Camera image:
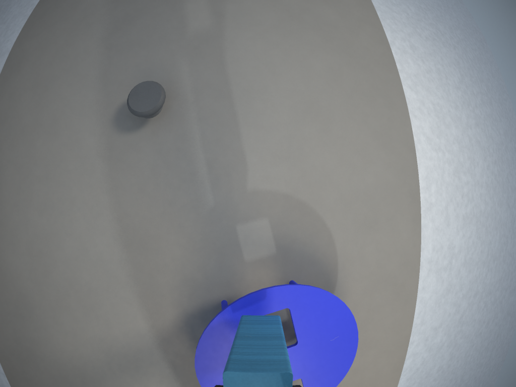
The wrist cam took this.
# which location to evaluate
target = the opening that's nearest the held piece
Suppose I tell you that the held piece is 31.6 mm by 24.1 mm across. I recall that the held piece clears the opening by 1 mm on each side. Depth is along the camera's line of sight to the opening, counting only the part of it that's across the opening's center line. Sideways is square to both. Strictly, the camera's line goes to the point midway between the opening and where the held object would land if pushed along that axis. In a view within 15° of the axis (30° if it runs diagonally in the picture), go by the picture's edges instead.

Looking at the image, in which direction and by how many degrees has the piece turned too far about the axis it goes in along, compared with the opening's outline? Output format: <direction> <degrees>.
clockwise 15
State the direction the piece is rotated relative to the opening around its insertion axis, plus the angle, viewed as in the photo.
clockwise, 15°
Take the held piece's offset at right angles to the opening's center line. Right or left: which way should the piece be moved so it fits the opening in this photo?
right
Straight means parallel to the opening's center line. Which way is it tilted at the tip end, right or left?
right
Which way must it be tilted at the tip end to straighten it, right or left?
left
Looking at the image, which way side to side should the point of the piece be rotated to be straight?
Left
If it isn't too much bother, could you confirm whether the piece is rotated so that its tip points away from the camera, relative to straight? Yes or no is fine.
Yes
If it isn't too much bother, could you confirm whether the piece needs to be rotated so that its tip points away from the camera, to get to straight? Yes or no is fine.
No
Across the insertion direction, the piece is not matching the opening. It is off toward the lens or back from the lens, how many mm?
Toward the lens, 11.1 mm.
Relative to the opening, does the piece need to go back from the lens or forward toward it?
Back from the lens, 11.1 mm.
